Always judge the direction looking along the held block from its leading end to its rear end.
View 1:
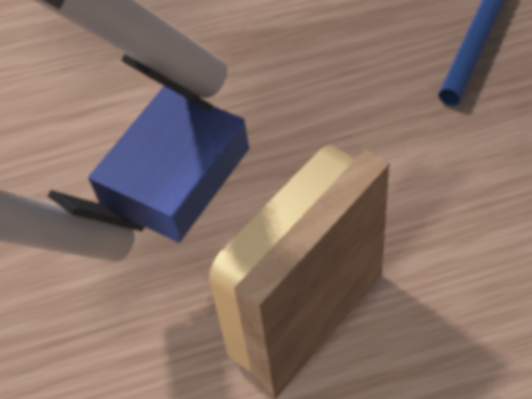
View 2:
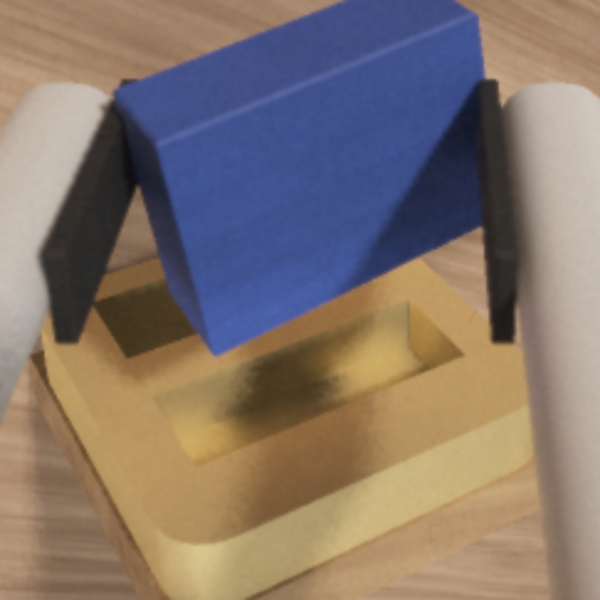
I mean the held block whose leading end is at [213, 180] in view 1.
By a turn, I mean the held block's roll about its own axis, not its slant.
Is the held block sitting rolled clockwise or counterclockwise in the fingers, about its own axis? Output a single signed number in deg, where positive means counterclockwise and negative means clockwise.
-31

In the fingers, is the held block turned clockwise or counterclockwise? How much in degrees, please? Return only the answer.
clockwise, 31°
